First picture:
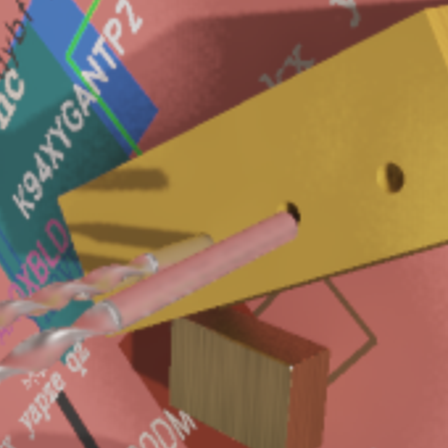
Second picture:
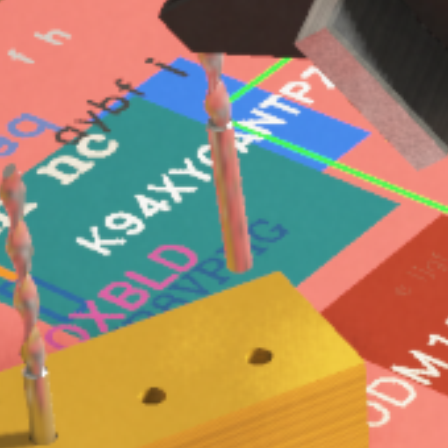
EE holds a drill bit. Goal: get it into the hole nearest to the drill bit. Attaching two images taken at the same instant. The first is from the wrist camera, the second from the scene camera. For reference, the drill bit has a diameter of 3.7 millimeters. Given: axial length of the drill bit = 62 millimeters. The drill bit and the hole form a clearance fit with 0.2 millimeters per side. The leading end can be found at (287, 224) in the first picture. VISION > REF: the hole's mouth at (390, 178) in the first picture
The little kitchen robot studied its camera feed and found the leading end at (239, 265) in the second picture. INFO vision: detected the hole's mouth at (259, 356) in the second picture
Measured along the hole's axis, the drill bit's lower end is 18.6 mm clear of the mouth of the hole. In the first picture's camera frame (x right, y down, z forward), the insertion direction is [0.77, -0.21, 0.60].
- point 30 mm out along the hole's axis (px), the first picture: (234, 230)
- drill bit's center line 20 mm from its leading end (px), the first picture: (164, 287)
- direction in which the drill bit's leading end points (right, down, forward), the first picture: [0.78, -0.33, 0.52]
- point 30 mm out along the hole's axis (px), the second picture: (246, 190)
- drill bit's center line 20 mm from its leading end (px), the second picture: (225, 163)
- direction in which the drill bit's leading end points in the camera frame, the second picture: [0.08, 0.68, 0.73]
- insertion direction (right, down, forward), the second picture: [0.04, 0.77, 0.63]
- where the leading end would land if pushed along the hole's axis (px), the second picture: (247, 367)
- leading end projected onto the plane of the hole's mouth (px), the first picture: (377, 193)
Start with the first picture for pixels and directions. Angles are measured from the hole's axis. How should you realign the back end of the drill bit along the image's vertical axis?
Tilt it up
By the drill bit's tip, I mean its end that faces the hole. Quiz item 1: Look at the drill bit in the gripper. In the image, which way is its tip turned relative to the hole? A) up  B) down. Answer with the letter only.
A
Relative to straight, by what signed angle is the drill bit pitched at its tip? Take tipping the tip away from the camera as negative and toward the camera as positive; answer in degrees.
+6°
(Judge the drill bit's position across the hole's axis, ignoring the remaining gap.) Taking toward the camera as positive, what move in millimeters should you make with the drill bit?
2.6 mm
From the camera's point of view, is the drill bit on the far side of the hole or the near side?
The far side
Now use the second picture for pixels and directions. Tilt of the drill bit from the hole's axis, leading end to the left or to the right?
right
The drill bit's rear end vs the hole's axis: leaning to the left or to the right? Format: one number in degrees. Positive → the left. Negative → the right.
3
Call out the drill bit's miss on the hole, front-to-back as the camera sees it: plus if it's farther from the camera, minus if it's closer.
-2.3 mm
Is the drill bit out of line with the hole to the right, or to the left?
left
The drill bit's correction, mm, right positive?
1.8 mm
